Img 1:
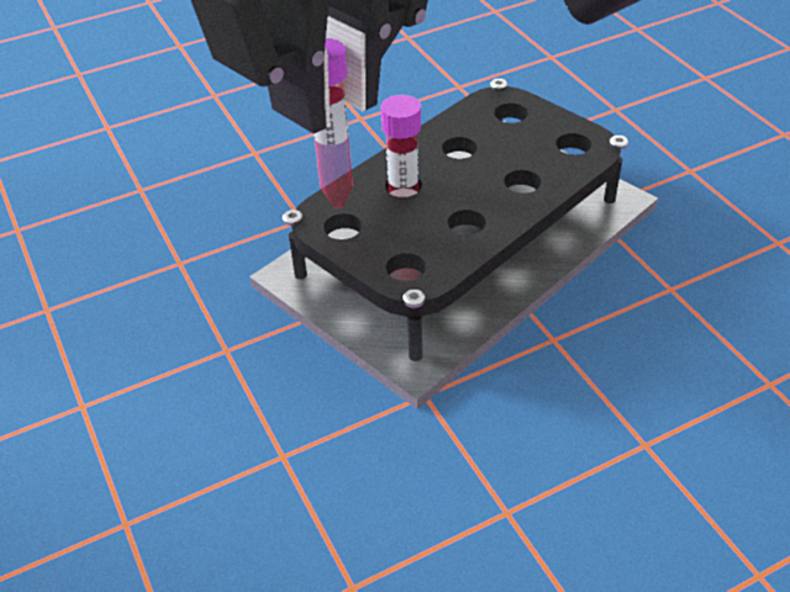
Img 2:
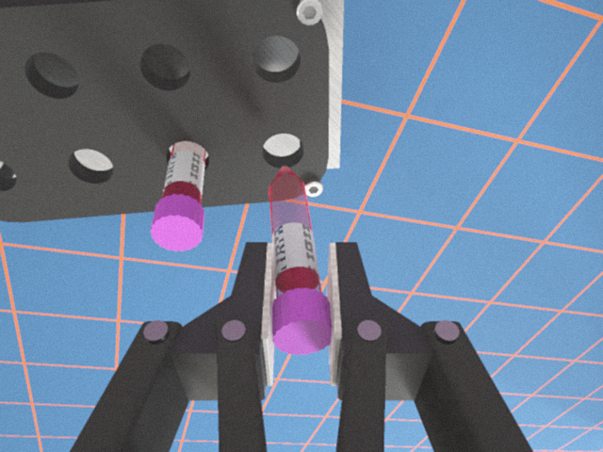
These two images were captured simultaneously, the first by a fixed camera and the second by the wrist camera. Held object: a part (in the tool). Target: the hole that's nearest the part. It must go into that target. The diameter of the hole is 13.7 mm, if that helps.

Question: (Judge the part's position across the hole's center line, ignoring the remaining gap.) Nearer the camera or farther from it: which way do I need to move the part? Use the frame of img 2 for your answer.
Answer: Nearer the camera.

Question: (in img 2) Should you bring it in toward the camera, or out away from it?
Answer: In toward the camera
